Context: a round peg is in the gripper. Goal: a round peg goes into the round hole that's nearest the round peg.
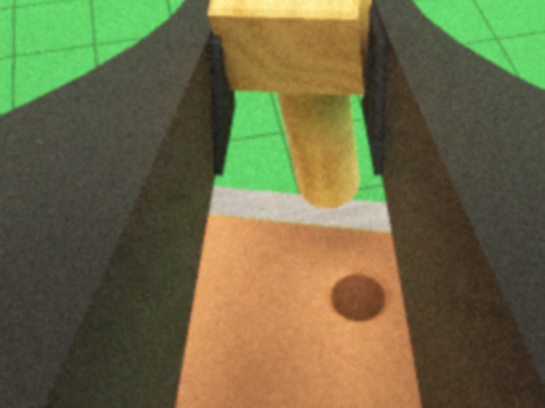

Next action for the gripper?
Tilt the round peg's upper end 5 degrees right and 14 degrees to the far side, pivoting on its lower end. Shift the round peg 5.3 mm right and 5.8 mm to the far side. Then slide it straight in.

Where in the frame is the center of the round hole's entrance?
(358, 294)

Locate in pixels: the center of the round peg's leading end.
(328, 180)

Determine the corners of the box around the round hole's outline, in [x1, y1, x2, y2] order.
[330, 270, 385, 318]

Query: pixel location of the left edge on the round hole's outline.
(330, 292)

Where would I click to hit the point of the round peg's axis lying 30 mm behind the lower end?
(307, 57)

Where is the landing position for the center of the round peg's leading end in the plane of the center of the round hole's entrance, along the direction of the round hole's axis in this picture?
(323, 322)

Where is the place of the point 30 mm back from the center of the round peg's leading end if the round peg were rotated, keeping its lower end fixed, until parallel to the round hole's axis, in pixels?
(333, 9)
